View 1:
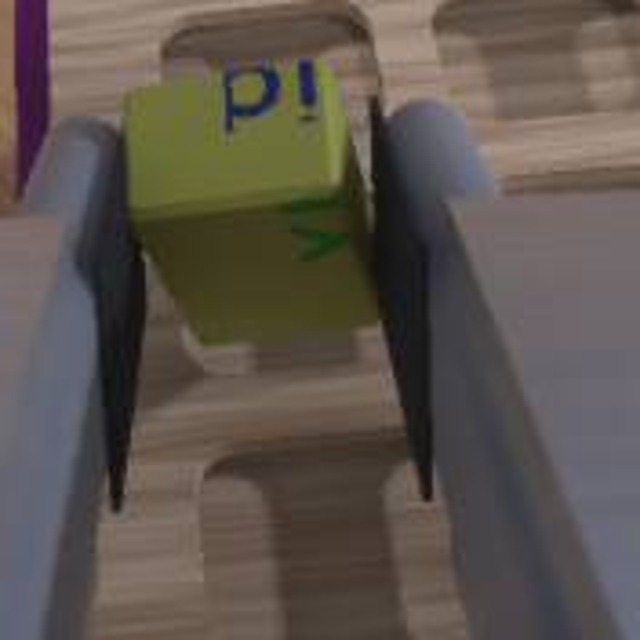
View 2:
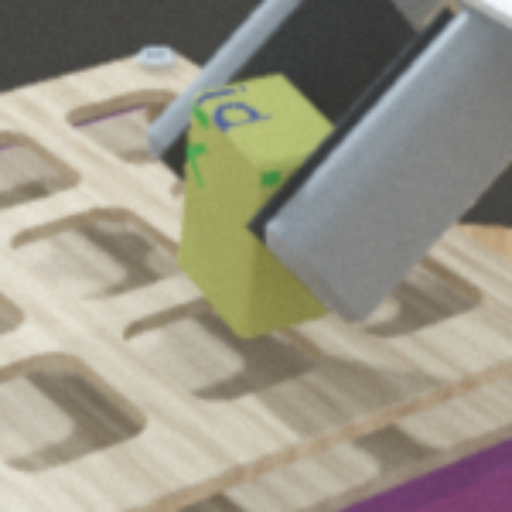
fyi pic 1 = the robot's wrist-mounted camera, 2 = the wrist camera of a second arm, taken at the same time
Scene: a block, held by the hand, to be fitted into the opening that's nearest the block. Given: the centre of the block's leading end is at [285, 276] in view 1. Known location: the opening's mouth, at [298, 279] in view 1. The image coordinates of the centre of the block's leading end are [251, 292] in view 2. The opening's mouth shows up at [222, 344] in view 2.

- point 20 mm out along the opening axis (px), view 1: [297, 174]
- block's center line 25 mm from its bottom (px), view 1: [233, 150]
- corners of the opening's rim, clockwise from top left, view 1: [171, 208], [402, 186], [436, 355], [185, 379]
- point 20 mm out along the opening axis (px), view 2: [216, 213]
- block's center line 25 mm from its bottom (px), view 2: [270, 136]
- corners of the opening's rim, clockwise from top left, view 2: [109, 328], [234, 285], [338, 360], [209, 409]
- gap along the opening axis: 7.6 mm
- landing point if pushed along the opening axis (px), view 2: [252, 341]
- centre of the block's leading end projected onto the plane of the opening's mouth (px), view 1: [286, 313]
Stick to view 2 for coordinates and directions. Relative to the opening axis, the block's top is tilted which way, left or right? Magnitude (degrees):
right, 7°
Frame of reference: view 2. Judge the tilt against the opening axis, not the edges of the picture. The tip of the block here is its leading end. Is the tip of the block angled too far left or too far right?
Too far left
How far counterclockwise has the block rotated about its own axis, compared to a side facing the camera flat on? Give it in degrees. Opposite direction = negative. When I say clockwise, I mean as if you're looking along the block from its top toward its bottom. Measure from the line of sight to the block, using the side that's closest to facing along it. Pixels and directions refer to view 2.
34
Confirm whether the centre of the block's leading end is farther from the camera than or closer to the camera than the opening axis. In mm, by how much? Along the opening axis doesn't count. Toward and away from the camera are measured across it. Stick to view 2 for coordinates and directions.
farther, 0.6 mm
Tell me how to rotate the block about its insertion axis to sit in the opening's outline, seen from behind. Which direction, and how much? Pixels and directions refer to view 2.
Counterclockwise, 4 degrees
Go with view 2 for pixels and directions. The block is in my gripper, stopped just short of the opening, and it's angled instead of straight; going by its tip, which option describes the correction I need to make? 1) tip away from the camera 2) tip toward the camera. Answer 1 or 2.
2
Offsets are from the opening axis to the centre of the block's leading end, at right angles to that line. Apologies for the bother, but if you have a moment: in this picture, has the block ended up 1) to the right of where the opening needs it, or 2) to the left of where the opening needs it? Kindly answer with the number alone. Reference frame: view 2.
1
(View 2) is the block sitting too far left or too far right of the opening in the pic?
too far right
